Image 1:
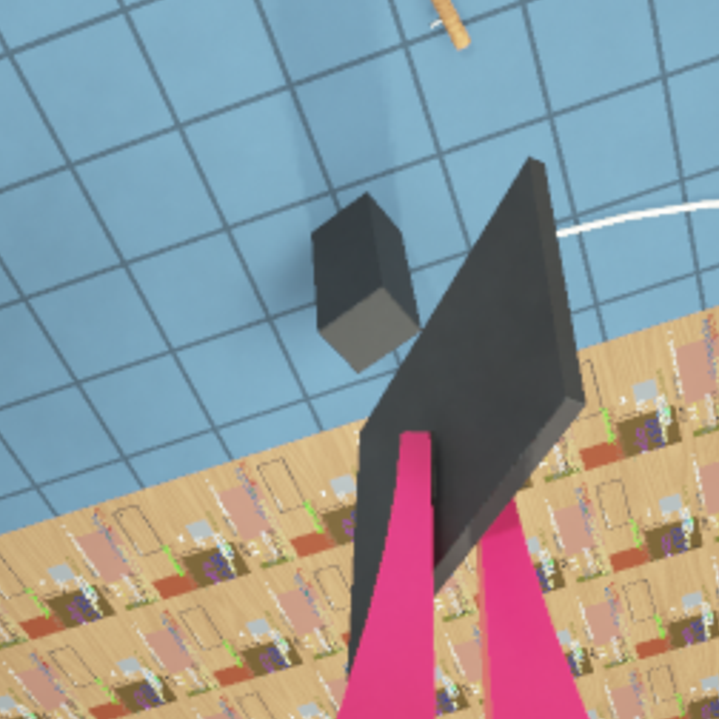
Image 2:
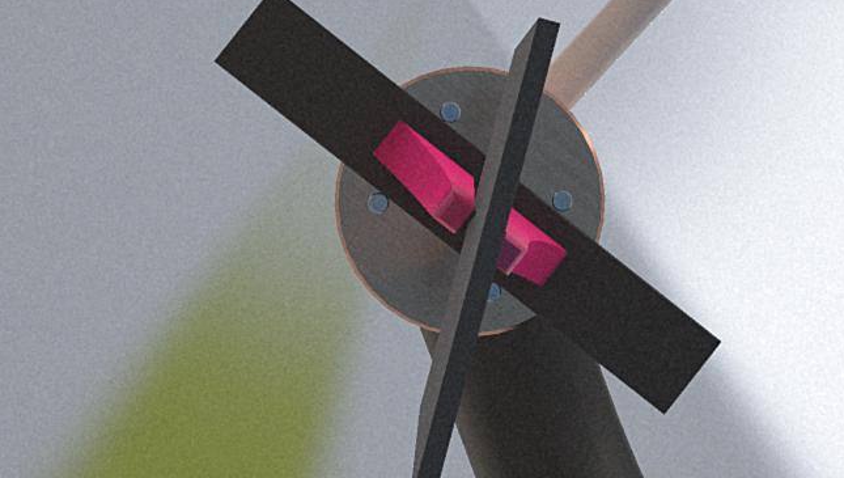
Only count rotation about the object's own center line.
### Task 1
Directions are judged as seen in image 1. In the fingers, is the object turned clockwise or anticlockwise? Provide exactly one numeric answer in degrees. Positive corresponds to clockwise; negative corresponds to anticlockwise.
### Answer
23
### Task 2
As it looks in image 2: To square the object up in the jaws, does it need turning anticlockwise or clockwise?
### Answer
clockwise
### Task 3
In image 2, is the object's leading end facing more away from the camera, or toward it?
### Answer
toward
